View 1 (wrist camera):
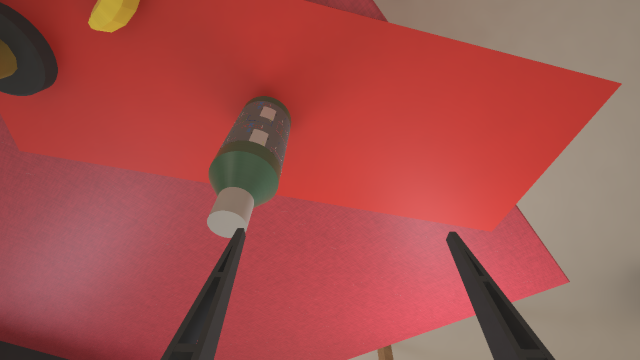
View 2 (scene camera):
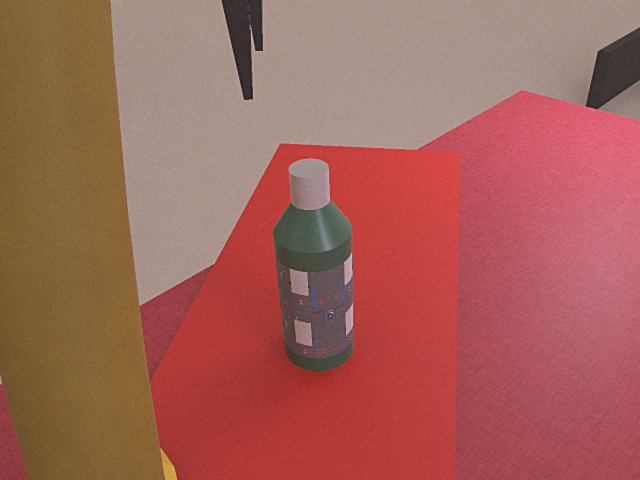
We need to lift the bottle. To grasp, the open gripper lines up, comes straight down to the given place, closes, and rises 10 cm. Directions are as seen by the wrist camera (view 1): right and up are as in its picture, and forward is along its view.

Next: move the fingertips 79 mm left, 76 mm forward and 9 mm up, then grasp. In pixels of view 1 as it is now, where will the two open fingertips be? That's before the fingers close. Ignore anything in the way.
(170, 202) and (301, 204)

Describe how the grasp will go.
It's held firmly, and lifts cleanly.

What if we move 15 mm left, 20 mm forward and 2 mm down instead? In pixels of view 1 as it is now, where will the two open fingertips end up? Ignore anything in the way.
(228, 228) and (405, 231)

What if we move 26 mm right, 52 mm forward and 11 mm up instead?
(303, 201) and (450, 204)

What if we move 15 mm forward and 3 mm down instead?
(251, 232) and (434, 235)
